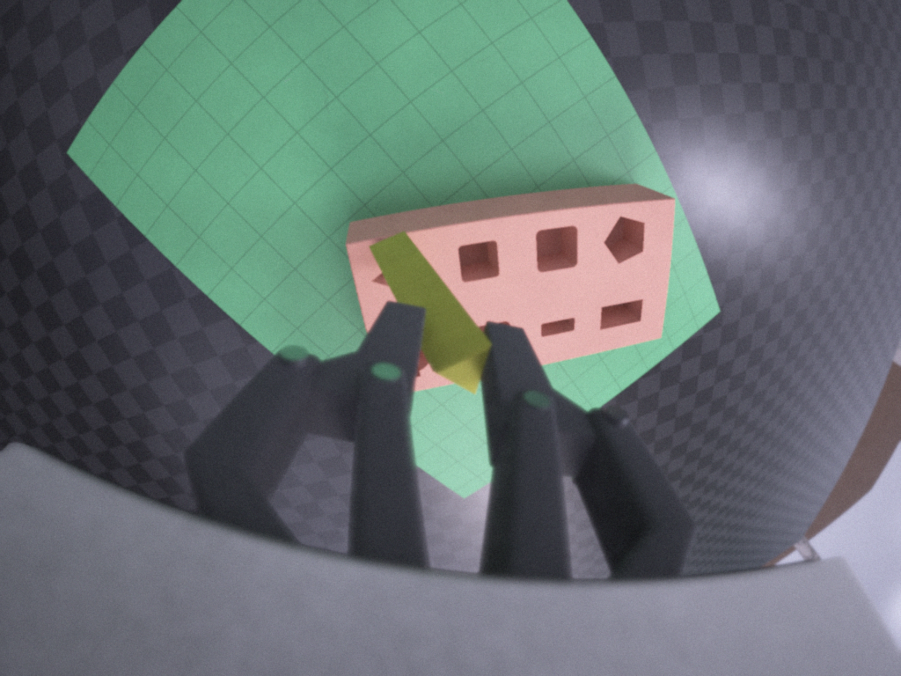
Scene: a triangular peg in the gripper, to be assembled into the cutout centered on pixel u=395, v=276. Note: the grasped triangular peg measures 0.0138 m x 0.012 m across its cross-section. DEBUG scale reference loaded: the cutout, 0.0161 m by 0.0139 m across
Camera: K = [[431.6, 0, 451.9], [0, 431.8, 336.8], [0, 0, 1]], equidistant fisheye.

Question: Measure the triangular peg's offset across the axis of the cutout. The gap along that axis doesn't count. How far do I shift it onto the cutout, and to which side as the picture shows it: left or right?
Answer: 1 mm to the right
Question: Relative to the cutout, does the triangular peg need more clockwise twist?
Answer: No.
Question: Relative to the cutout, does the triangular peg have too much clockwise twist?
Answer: Yes.
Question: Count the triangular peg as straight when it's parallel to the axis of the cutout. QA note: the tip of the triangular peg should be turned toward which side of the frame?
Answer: Right
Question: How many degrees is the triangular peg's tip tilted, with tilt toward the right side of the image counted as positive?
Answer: -10°
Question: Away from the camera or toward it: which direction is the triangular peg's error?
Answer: Toward the camera.
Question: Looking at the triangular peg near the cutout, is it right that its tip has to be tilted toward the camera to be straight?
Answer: No
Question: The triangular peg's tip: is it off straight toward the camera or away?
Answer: Toward, by 5°.
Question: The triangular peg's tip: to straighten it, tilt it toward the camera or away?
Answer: Away, by 5°.
